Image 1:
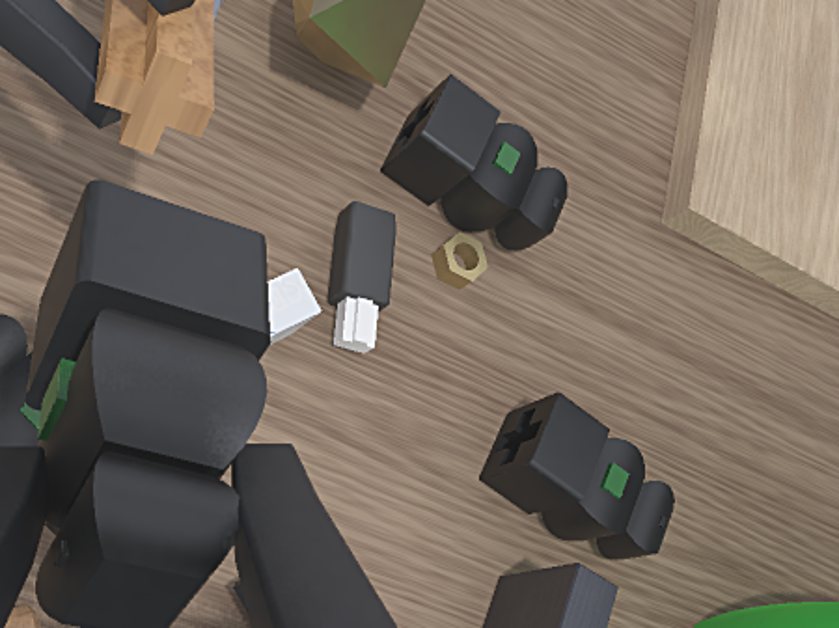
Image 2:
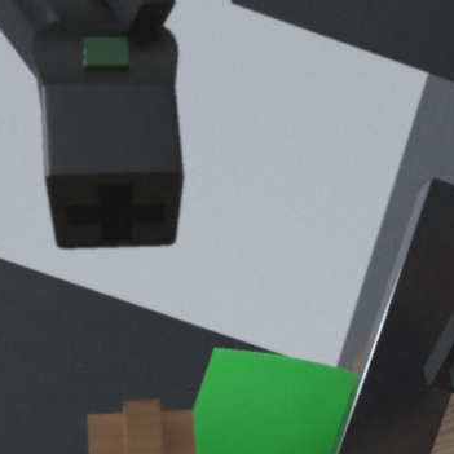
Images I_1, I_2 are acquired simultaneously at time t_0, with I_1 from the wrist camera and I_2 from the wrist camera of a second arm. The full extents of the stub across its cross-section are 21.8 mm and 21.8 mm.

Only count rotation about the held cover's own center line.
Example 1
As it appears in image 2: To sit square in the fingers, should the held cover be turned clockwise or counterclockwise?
clockwise
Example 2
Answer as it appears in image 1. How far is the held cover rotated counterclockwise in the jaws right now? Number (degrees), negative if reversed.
-23
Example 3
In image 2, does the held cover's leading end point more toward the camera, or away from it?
toward
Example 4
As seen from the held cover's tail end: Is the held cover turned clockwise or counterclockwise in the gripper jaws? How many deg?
clockwise, 23°
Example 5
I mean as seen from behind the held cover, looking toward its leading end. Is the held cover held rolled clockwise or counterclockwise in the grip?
clockwise
